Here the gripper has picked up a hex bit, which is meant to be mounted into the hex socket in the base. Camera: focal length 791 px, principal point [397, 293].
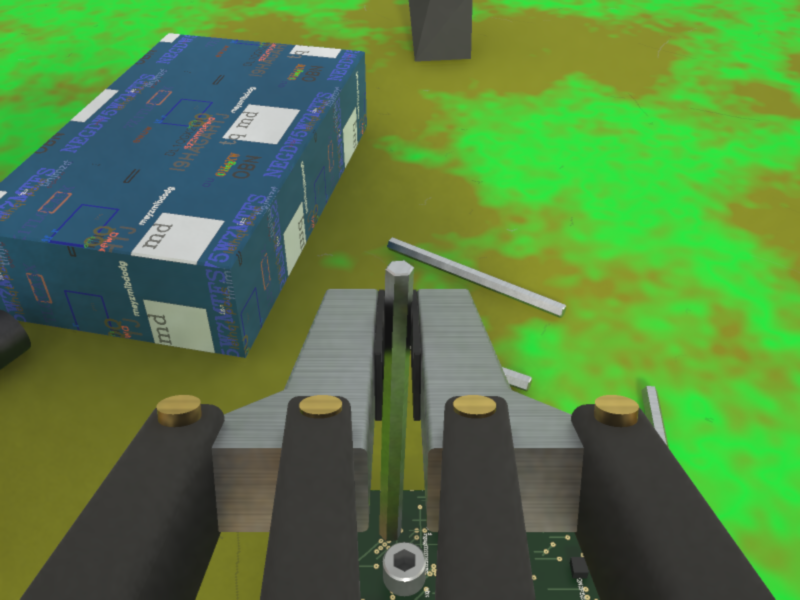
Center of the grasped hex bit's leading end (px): [390, 533]
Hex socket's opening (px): [404, 560]
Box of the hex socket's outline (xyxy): [393, 549, 415, 571]
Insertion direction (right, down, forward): [0.00, 0.76, 0.65]
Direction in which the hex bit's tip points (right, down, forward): [-0.03, 0.81, 0.59]
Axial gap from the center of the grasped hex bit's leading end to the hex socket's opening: 10 mm
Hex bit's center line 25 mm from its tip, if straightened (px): [389, 455]
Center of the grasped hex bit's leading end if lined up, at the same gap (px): [404, 534]
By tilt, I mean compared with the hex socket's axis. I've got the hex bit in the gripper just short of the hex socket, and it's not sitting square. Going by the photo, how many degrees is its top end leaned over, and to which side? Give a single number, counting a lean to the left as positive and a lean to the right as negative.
-2°
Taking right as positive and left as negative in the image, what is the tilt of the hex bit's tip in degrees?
-2°
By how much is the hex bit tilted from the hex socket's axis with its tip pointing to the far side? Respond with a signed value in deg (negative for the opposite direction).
-4
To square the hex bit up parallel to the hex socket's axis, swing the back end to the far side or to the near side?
Near side
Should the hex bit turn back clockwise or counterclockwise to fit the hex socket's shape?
counterclockwise
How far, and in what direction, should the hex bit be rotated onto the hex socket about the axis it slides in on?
21 degrees counterclockwise
